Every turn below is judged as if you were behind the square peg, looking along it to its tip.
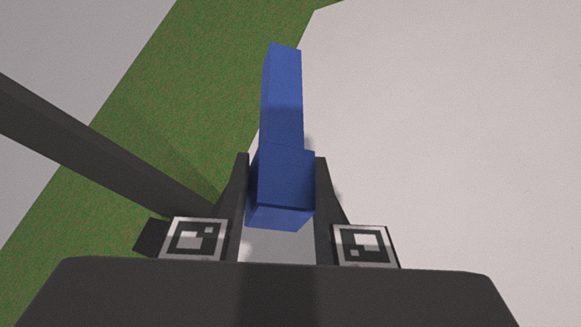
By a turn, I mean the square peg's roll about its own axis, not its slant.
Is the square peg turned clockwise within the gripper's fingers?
yes
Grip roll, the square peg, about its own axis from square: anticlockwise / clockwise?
clockwise
